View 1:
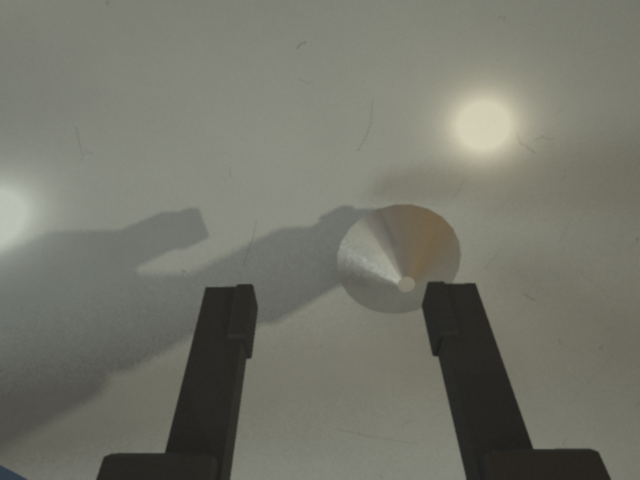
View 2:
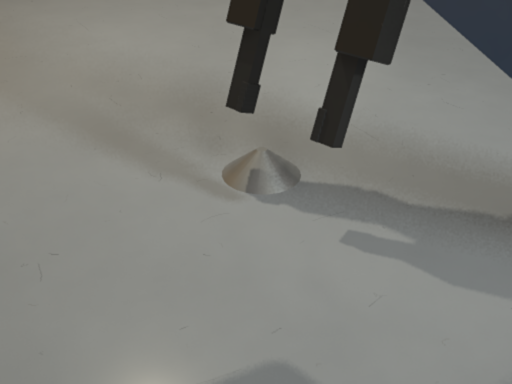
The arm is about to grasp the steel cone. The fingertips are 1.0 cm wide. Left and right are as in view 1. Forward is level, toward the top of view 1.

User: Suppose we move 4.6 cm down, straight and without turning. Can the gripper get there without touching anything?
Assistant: No.

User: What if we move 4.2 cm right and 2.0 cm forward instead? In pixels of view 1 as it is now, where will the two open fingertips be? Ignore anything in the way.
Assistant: (389, 238) and (569, 235)

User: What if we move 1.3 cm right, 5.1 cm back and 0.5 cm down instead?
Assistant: (300, 401) and (440, 400)
